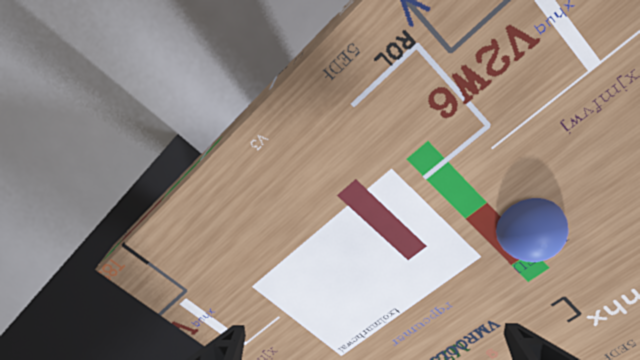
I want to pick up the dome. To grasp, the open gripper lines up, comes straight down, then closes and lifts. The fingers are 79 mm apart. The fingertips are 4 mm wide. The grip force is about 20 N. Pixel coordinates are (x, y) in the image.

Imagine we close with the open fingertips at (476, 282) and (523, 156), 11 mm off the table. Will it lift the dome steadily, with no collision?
No
